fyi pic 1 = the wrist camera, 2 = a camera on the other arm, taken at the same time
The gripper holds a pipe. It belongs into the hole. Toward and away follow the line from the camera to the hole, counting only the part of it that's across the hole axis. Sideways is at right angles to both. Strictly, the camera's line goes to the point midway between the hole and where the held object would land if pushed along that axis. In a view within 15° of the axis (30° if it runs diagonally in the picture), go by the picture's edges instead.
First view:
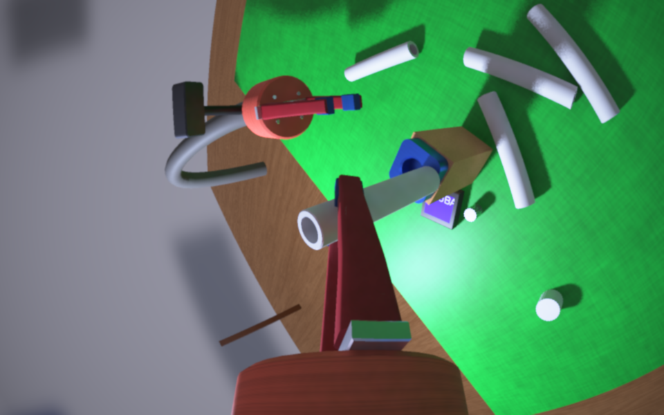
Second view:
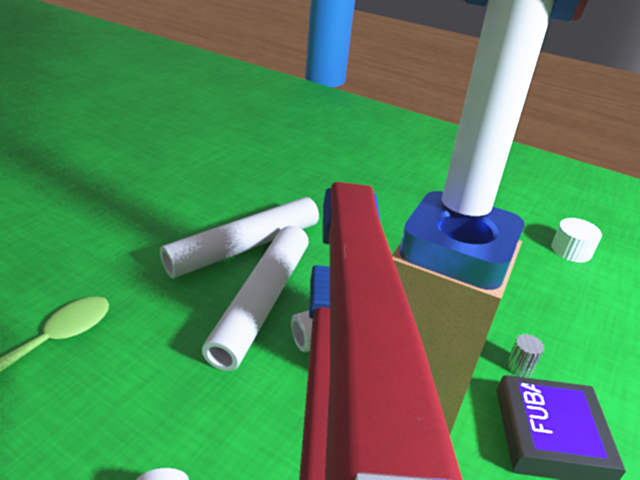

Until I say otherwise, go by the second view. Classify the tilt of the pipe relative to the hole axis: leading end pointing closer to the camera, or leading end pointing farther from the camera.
closer
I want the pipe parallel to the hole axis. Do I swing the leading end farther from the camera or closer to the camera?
farther
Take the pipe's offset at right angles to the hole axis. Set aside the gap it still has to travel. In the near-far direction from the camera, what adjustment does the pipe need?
Move it nearer the camera.
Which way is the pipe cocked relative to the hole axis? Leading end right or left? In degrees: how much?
0°
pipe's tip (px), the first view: [427, 179]
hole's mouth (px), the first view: [411, 171]
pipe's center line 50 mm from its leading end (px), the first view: [392, 195]
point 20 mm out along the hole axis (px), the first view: [397, 175]
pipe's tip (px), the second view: [466, 202]
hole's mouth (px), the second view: [467, 226]
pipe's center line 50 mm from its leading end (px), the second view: [494, 100]
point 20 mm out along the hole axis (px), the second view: [478, 187]
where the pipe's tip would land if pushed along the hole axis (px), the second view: [465, 204]
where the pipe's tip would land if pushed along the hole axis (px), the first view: [428, 179]
